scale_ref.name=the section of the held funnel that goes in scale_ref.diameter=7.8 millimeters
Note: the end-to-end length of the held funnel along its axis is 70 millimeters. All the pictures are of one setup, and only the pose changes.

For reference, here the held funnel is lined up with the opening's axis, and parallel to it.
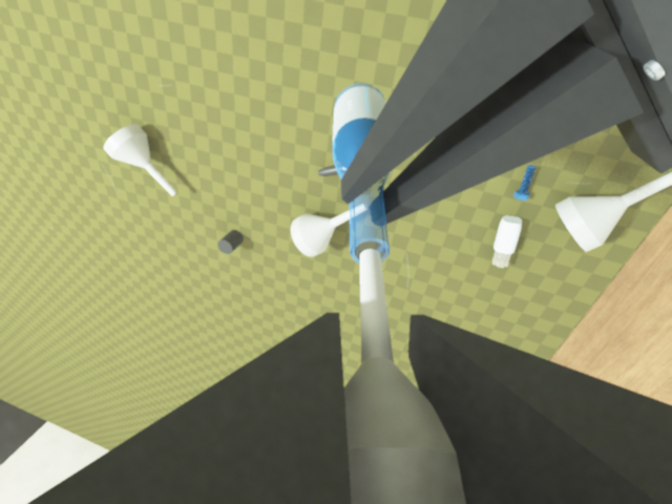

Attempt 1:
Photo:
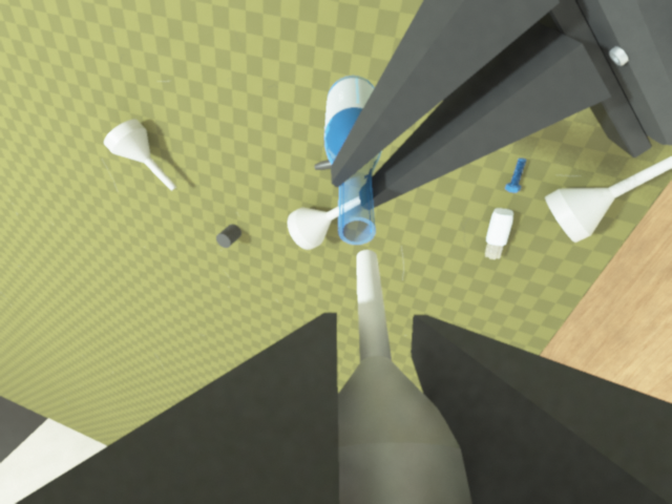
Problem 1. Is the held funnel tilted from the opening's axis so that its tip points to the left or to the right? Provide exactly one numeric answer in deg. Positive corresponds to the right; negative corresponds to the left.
-1

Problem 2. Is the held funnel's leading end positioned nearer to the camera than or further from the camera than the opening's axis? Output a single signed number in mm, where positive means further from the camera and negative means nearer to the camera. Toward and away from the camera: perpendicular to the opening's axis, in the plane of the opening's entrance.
1.1
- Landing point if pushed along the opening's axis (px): (365, 233)
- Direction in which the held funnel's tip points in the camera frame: [0.01, -0.72, 0.70]

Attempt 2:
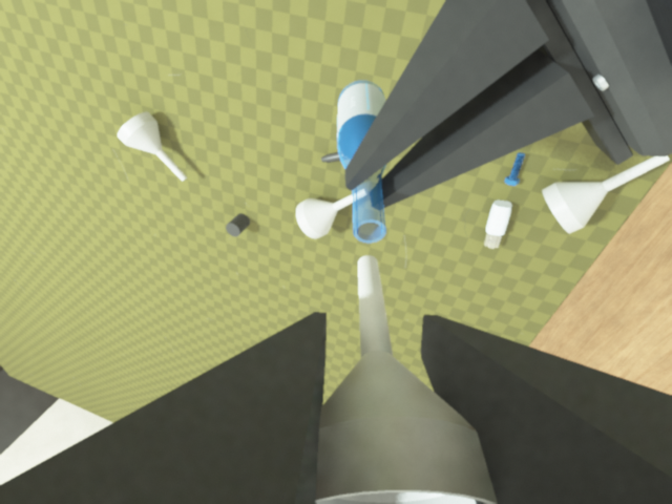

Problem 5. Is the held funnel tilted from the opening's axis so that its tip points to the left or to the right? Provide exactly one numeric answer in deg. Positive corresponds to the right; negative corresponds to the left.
-2

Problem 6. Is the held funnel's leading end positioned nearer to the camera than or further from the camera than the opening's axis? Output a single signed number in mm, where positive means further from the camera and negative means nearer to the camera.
-8.4
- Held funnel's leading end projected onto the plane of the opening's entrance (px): (365, 215)
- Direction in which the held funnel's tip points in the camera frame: [0.01, -0.64, 0.77]

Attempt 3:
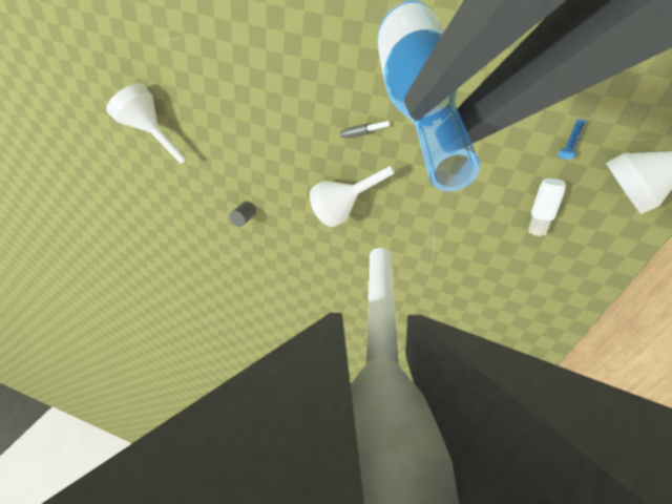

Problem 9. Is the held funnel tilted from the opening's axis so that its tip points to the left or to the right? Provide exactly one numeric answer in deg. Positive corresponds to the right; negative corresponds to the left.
3

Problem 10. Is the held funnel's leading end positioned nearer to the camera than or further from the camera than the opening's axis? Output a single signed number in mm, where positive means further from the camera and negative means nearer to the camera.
23.1
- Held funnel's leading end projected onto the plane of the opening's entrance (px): (380, 249)
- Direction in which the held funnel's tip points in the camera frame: [0.08, -0.75, 0.66]

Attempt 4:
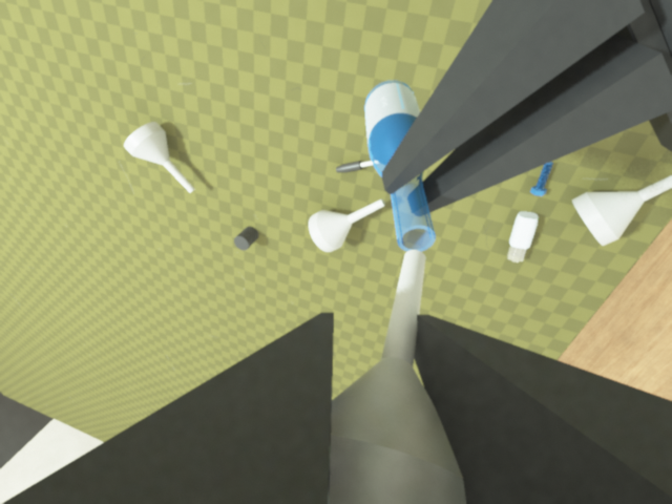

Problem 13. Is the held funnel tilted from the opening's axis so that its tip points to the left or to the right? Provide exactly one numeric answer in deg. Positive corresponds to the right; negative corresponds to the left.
14

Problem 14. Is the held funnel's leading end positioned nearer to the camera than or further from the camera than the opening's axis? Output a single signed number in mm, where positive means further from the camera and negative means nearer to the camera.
-2.6
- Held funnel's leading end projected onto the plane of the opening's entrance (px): (411, 234)
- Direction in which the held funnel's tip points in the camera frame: [0.27, -0.73, 0.63]
